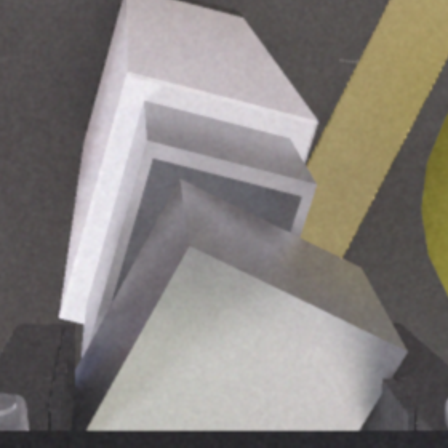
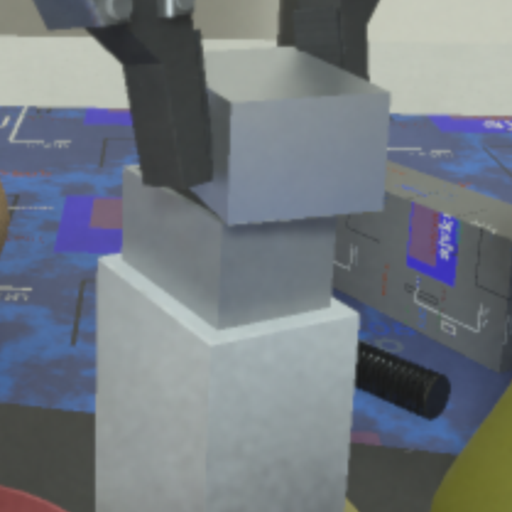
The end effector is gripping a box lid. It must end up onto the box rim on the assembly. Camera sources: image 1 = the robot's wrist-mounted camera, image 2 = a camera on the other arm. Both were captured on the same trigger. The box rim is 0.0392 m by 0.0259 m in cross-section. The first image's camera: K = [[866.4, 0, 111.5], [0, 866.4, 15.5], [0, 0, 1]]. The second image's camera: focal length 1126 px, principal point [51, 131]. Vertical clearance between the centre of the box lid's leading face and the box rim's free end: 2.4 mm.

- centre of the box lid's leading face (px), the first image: [201, 342]
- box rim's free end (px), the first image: [195, 282]
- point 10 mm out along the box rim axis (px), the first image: [201, 317]
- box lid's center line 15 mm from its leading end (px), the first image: [210, 405]
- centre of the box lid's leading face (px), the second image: [260, 182]
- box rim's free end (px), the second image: [224, 184]
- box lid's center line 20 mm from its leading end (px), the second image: [264, 83]
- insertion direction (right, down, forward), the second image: [0.00, 0.96, 0.26]
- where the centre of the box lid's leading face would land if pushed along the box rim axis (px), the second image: [259, 194]
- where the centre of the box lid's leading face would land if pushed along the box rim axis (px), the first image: [200, 334]
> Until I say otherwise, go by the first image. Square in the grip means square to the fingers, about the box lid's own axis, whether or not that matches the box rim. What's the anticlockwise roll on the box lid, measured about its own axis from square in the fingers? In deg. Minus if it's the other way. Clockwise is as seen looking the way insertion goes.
-27
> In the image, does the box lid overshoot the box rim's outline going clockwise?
Yes.
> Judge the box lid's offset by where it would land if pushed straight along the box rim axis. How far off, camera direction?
9 mm too far from the camera.
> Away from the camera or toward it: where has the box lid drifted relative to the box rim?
Away from it
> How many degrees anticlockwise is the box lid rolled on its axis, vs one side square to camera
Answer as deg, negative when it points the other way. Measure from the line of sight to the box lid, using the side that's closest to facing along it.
-35
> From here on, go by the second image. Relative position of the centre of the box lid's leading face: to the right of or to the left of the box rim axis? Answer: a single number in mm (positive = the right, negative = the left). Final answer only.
7
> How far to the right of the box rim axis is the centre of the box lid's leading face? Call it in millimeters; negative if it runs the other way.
7
